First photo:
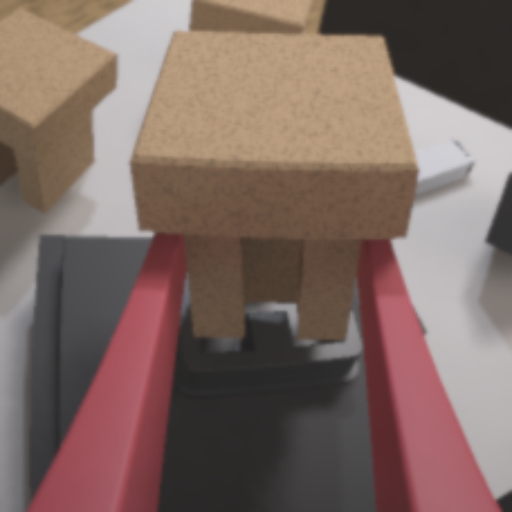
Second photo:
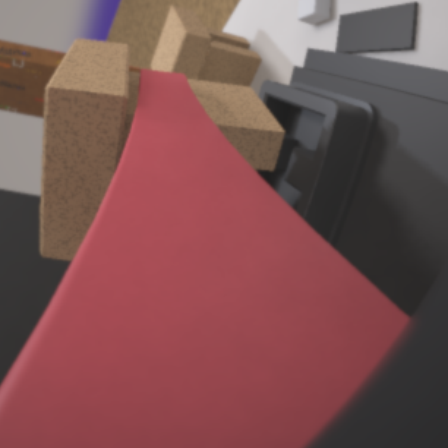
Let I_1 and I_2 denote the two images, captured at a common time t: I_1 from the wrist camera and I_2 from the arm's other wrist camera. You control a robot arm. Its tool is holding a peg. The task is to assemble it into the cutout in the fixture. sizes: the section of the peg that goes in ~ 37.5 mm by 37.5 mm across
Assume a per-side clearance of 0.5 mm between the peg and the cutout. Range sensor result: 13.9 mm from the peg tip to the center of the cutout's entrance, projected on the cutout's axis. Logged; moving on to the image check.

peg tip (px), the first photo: (271, 284)
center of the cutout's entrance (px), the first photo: (262, 289)
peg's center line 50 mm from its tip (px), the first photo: (275, 137)
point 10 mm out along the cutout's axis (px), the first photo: (267, 271)
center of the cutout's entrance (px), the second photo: (276, 157)
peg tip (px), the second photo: (252, 159)
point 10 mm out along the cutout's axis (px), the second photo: (253, 153)
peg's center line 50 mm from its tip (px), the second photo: (98, 143)
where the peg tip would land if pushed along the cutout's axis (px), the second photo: (286, 164)
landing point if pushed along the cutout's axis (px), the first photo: (264, 309)
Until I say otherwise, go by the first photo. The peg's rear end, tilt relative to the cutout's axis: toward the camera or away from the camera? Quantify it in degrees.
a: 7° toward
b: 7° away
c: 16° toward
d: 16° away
b
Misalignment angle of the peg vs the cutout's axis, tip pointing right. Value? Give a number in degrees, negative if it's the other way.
9
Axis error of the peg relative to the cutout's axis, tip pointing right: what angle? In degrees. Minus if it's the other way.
9
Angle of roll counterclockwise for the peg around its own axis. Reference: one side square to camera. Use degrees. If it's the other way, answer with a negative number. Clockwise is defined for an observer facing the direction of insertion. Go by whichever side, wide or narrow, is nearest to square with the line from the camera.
0
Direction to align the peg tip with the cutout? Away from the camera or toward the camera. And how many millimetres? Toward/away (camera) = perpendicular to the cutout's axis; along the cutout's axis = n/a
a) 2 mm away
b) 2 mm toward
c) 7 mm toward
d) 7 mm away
d
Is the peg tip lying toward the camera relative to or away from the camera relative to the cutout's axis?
toward
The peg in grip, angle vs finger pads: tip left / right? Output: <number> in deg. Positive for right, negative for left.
0
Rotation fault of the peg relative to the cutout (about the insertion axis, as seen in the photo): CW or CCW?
CW
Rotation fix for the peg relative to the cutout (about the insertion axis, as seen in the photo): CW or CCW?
CCW
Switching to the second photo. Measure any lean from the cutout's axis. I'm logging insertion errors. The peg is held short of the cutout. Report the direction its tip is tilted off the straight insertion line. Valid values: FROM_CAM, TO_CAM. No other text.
TO_CAM
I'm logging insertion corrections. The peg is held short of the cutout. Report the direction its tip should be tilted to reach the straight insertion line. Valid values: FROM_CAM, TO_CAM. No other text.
FROM_CAM
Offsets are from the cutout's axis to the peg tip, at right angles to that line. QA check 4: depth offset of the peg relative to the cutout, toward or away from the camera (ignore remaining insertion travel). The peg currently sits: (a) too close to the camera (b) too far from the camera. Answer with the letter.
a
